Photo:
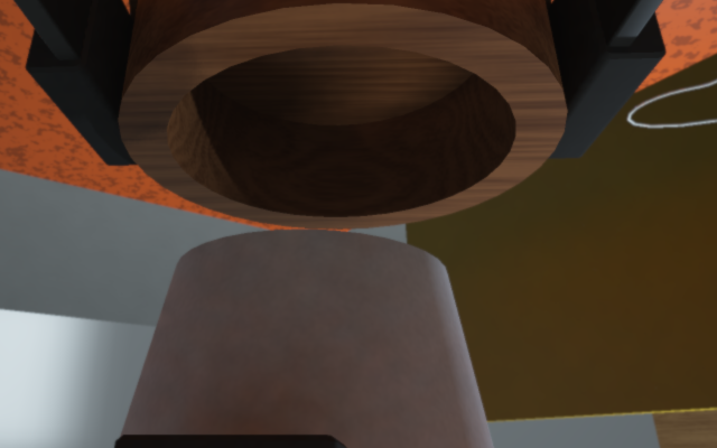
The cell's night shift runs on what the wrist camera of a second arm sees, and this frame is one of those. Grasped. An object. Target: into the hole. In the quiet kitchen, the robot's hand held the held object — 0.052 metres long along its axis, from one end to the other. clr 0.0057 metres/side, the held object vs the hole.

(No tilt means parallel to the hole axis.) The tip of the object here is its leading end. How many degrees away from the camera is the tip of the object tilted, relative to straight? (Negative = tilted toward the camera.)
2°

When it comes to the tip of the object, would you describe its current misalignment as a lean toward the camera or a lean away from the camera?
Away

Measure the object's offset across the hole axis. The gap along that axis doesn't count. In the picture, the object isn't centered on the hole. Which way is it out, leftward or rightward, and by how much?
Leftward, 4.3 mm

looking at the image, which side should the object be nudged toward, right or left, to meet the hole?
right

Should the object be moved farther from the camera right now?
No
